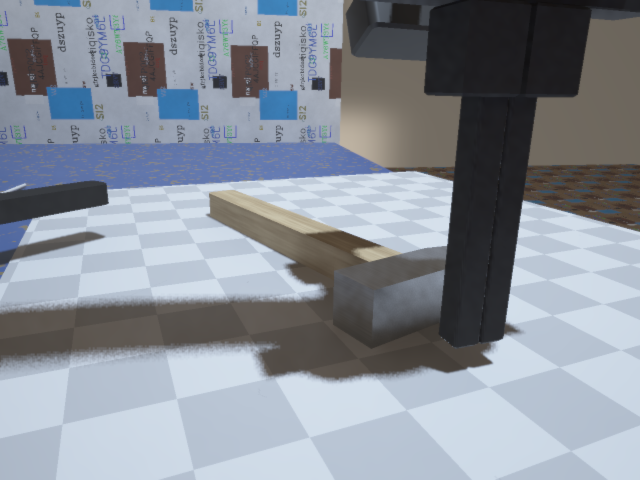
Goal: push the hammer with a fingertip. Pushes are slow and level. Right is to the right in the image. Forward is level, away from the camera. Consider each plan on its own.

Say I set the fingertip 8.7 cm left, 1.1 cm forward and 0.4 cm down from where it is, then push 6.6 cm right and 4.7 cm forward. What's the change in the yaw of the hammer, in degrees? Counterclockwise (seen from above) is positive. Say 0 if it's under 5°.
0

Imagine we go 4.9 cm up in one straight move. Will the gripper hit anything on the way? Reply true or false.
false

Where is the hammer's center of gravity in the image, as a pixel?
(397, 278)

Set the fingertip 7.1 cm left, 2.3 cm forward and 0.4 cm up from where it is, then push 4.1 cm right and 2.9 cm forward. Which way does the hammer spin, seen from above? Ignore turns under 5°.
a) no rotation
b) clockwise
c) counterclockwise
a

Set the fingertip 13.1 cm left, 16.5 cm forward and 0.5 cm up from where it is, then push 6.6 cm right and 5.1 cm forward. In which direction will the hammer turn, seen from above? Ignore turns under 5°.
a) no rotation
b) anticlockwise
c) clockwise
c

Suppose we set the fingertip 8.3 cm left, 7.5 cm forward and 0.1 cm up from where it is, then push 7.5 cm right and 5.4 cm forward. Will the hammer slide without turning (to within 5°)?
No.

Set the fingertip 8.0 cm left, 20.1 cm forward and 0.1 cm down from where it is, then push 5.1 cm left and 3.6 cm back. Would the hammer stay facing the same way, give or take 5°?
No

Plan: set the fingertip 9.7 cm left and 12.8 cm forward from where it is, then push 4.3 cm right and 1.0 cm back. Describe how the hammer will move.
It slides, and turns clockwise by about 20° (seen from above).

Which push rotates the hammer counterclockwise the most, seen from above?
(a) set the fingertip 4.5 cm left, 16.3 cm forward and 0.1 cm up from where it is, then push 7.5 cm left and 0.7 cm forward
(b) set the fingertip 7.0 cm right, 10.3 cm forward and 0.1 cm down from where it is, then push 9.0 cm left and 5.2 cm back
(a)

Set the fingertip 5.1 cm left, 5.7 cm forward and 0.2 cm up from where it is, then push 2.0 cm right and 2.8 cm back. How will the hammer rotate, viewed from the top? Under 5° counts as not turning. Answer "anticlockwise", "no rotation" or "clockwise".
anticlockwise
